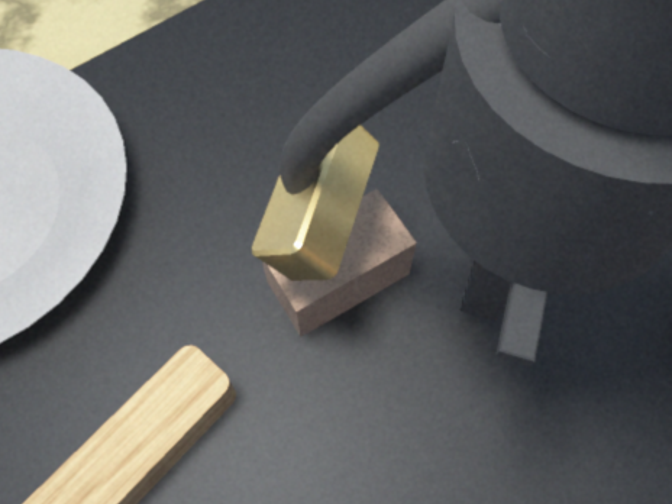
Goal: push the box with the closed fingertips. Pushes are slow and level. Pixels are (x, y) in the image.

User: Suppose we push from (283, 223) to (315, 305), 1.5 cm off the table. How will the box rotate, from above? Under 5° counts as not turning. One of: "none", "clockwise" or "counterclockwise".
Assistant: counterclockwise
